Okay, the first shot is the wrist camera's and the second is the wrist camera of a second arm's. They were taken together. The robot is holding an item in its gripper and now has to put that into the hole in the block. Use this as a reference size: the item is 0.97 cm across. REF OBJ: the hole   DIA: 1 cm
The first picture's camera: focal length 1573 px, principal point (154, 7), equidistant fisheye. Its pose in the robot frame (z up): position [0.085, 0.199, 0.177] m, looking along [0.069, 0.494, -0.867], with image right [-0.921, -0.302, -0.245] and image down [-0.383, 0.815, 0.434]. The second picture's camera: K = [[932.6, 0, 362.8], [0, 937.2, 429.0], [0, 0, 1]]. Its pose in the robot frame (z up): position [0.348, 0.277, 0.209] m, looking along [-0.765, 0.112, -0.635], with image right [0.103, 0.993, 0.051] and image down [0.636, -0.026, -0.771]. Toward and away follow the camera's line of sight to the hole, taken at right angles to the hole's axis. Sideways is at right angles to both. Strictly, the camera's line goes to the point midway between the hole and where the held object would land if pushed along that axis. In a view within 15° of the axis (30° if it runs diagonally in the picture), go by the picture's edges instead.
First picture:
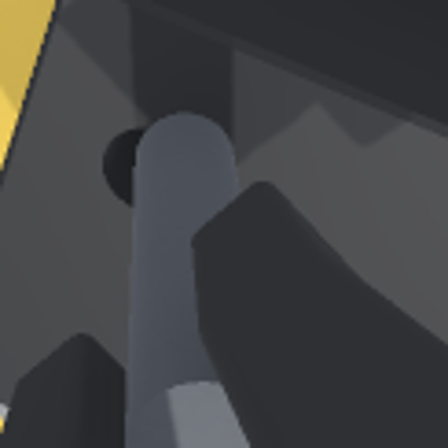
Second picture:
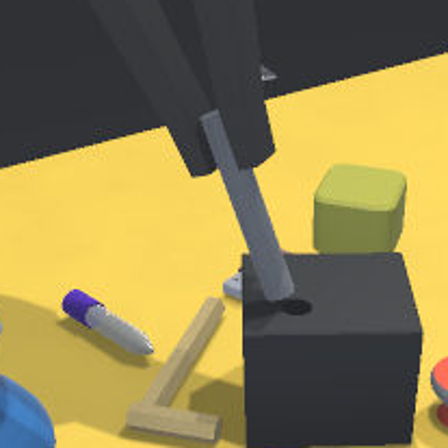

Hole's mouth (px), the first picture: (149, 171)
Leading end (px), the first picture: (184, 161)
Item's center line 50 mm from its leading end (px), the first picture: (198, 389)
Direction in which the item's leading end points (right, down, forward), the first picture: [0.00, -0.21, 0.98]
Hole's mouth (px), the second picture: (296, 307)
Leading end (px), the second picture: (280, 293)
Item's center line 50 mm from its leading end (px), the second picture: (226, 142)
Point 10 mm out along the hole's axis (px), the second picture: (296, 280)
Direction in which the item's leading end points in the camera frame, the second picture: [0.27, 0.81, 0.52]
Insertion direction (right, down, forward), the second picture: [-0.05, 0.77, 0.63]
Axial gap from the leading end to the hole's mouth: 3 mm
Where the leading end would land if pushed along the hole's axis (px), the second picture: (280, 302)
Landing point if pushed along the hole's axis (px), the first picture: (192, 143)

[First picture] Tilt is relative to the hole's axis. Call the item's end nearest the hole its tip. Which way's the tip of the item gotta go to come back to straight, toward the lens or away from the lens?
Toward

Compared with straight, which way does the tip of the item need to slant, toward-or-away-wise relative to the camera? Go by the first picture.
Toward the camera

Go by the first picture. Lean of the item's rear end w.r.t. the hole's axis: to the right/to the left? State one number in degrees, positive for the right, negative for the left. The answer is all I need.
8

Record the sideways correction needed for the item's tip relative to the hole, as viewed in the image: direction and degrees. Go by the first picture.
Right, 8°

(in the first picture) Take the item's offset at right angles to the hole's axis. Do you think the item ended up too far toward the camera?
Yes

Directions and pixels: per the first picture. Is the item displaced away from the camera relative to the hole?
No

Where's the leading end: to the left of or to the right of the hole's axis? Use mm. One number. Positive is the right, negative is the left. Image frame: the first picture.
3

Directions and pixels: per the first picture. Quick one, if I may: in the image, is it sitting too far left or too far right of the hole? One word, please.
right

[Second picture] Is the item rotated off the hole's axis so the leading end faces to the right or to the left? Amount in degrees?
Right, 18°

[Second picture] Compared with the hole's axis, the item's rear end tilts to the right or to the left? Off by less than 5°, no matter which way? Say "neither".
Left

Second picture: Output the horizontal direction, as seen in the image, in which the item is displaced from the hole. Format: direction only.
left

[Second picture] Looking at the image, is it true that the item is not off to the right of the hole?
Yes
